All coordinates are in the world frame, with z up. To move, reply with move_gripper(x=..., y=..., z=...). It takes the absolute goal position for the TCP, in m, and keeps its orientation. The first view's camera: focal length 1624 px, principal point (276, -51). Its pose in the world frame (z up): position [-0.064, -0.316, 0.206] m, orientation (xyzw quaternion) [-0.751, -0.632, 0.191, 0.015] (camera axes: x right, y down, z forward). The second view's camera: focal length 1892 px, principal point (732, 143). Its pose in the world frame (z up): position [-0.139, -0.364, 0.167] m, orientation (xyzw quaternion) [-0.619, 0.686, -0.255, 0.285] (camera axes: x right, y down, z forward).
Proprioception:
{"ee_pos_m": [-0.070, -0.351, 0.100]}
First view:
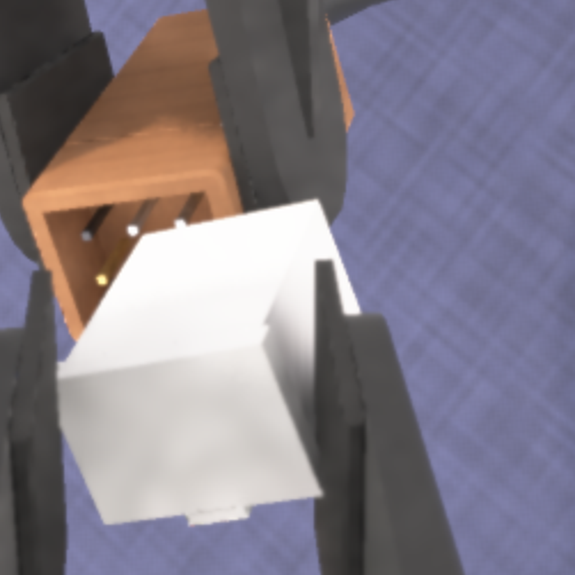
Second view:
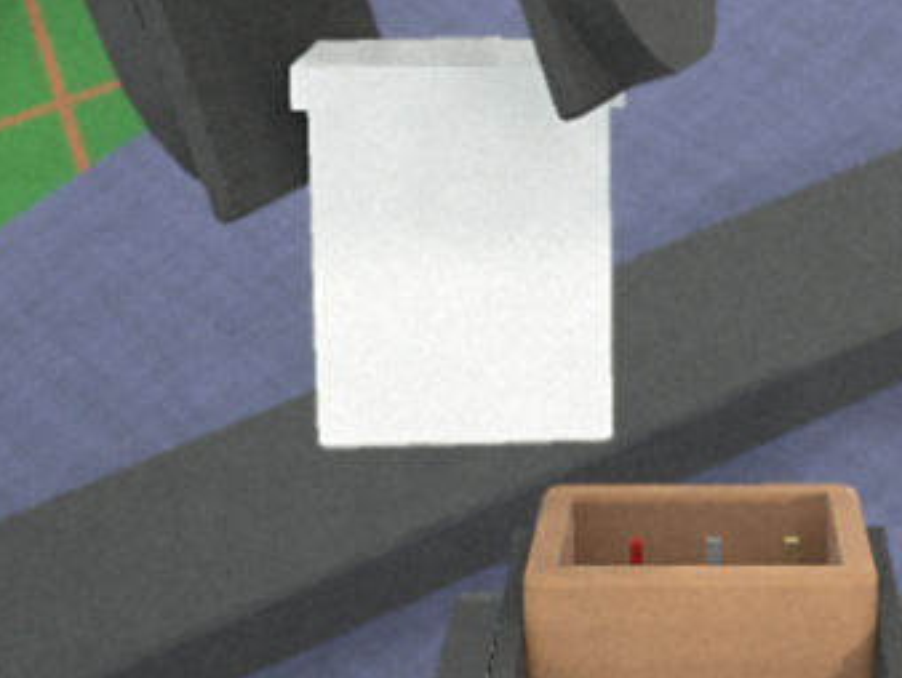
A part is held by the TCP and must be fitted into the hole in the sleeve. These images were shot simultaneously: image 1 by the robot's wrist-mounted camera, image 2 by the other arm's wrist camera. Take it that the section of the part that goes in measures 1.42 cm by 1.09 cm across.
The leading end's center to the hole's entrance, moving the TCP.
move_gripper(x=-0.074, y=-0.362, z=0.093)
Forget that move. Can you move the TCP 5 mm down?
move_gripper(x=-0.070, y=-0.351, z=0.095)
